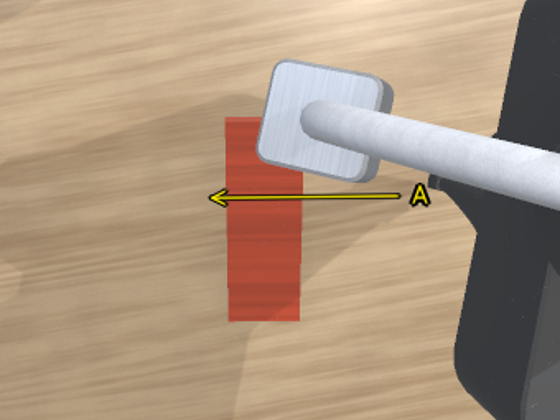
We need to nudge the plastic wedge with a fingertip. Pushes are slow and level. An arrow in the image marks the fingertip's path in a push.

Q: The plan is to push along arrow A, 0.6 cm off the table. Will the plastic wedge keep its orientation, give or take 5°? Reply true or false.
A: false
